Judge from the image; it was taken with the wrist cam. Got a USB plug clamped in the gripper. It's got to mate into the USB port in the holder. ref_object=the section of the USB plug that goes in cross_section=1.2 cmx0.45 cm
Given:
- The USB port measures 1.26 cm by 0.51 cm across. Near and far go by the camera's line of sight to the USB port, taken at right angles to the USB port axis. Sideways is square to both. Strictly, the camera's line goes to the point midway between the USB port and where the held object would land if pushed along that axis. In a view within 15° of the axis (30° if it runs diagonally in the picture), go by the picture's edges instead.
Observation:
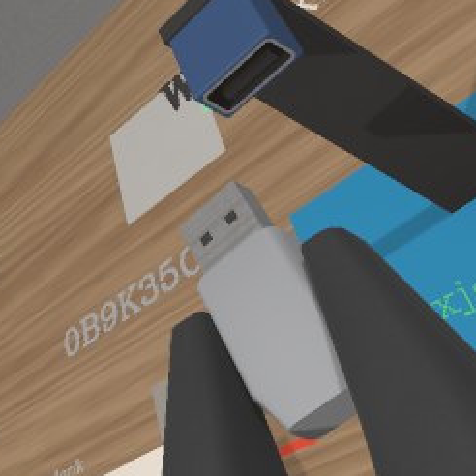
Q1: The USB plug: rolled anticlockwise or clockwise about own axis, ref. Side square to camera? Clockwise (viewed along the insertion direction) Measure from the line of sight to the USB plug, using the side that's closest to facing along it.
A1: Anticlockwise
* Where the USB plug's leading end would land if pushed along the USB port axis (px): (202, 179)
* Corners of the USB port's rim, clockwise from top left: (204, 97), (268, 40), (293, 55), (228, 111)
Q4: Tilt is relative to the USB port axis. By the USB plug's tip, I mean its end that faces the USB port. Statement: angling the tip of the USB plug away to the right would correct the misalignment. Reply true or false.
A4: true
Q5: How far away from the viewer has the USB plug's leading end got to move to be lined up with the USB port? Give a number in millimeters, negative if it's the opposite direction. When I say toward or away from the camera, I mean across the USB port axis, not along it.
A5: -17
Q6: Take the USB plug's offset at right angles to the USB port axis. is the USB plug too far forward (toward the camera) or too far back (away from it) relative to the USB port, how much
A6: too far back, 17 mm
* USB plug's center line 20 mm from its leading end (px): (269, 303)
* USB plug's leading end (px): (214, 208)
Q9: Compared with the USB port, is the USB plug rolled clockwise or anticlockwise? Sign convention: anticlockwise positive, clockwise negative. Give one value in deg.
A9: -1
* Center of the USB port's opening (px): (247, 77)
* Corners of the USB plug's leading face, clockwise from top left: (177, 227), (231, 178), (251, 189), (197, 236)
